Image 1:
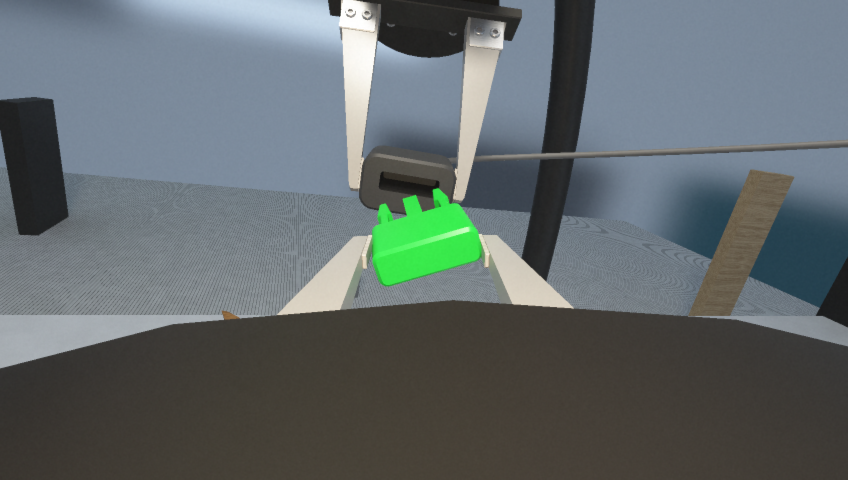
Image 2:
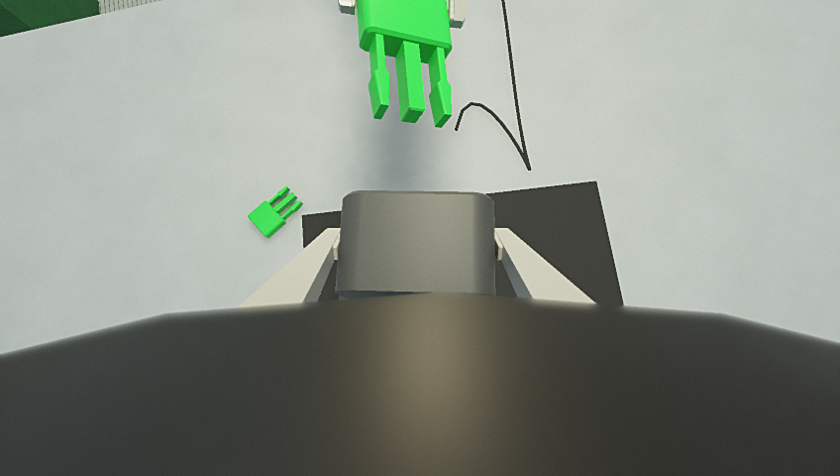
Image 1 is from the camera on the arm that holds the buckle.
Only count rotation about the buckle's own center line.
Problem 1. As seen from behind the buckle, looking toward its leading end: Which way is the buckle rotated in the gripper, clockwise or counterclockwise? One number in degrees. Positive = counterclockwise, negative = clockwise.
14
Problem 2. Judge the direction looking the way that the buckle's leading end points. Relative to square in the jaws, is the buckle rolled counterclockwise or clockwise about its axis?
counterclockwise
